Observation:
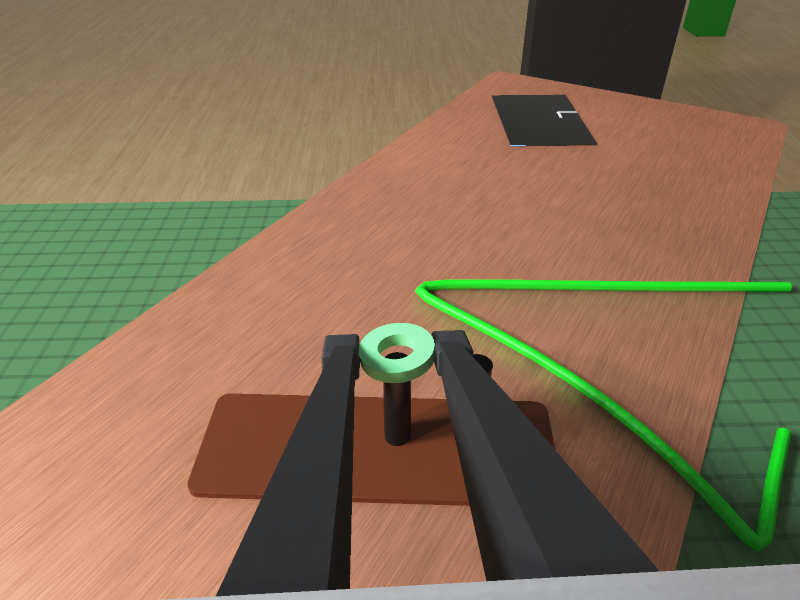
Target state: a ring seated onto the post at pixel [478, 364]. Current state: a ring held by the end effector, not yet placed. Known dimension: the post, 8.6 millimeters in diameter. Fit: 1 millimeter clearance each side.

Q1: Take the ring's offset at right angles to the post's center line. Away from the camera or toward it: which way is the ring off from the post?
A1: toward

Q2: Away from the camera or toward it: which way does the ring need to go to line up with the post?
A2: away

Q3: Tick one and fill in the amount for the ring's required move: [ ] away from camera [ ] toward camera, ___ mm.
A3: Away from camera, 4.0 mm

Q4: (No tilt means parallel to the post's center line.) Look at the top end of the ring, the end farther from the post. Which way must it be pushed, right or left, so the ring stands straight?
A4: Right

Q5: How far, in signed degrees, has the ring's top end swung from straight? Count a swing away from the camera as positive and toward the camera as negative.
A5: +2°

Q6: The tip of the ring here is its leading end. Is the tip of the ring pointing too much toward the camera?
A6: Yes

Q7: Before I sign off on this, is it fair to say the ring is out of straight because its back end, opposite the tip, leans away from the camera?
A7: Yes

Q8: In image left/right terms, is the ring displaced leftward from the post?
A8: Yes

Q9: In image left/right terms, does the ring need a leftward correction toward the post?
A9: No
